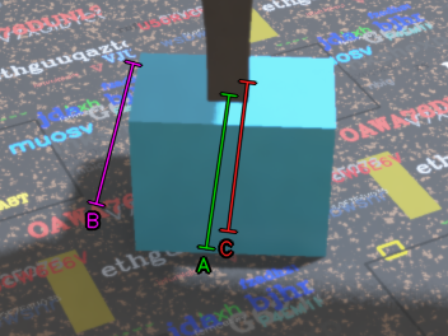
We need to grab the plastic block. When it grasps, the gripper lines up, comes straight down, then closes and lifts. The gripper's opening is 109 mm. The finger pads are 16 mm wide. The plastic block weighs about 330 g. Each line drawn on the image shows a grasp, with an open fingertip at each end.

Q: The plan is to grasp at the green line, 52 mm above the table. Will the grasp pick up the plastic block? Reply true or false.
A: true
